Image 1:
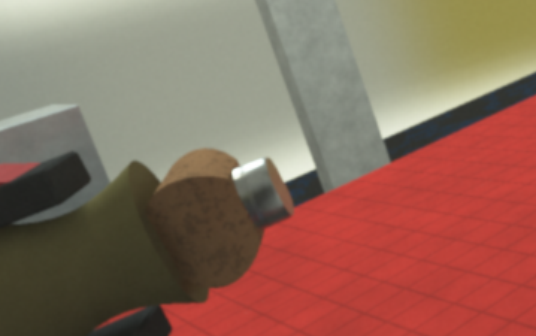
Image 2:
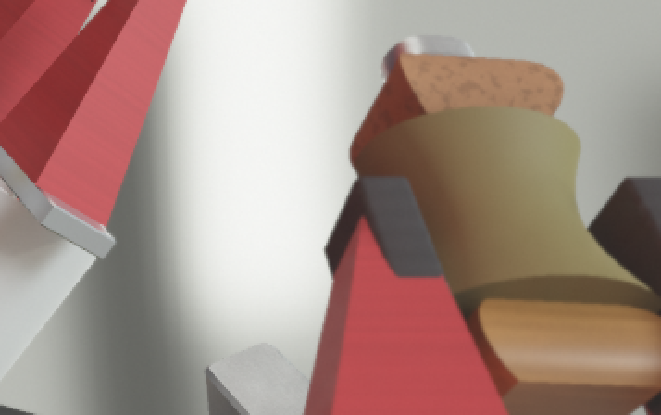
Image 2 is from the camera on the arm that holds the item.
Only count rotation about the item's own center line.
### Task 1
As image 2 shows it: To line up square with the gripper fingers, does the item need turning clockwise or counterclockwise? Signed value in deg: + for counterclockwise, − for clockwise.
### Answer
5

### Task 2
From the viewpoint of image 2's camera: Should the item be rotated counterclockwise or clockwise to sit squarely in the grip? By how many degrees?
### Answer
5 degrees counterclockwise

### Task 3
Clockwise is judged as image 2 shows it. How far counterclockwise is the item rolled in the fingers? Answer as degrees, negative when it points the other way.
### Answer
-5
